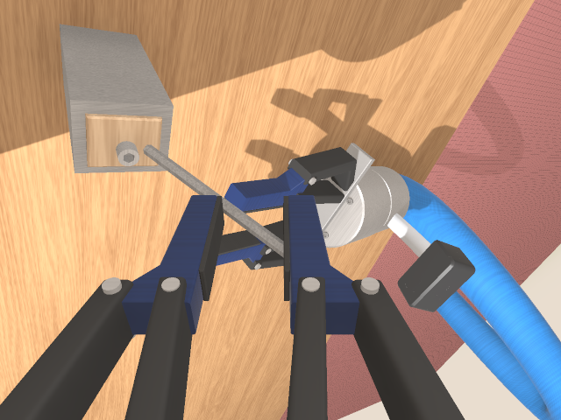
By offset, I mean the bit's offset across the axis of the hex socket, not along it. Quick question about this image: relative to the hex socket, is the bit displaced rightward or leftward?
It's displaced rightward.
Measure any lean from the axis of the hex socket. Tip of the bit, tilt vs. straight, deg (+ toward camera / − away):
12.4°
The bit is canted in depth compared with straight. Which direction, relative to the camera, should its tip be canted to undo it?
Away from the camera
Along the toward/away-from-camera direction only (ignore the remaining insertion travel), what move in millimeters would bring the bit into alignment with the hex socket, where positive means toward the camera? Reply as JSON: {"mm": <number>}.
{"mm": -5.1}
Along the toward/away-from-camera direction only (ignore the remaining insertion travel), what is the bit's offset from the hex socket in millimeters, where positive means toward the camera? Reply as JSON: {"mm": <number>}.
{"mm": 5.1}
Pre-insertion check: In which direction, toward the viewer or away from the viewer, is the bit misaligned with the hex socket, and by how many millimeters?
Toward the viewer, 5.1 mm
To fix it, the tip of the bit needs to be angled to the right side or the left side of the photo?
It needs to be angled to the right side.
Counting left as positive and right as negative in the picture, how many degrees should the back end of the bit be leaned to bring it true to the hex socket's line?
27.3°
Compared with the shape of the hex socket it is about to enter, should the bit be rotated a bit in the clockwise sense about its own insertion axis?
Yes
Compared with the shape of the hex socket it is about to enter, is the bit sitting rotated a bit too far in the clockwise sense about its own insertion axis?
No
